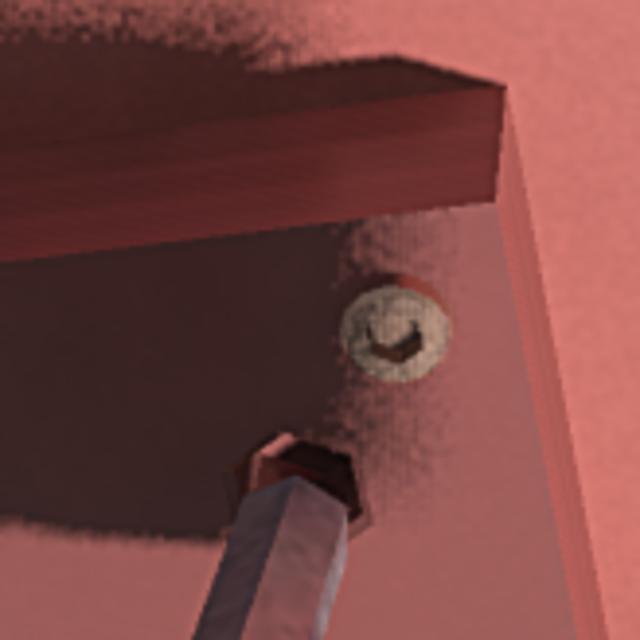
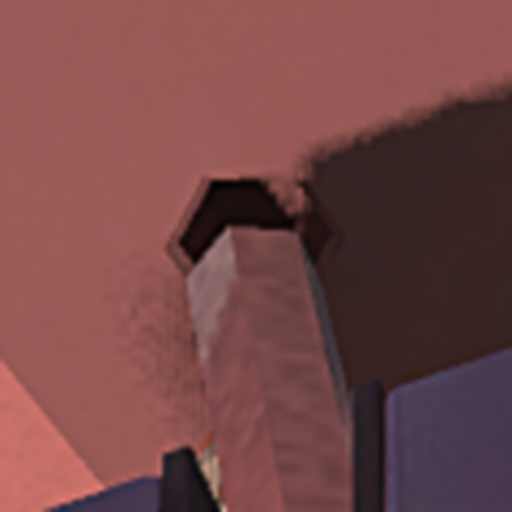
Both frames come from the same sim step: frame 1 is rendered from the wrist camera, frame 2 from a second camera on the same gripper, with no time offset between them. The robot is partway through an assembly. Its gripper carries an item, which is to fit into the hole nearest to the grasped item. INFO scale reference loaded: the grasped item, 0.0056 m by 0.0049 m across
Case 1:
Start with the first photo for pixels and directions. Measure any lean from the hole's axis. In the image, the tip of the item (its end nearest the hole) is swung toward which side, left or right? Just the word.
right
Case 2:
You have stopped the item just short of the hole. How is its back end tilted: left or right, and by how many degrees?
Left, 5°
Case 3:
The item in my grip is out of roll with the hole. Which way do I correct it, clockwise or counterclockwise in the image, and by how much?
Counterclockwise, by 12°.
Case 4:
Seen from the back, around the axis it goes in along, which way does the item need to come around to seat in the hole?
Counterclockwise
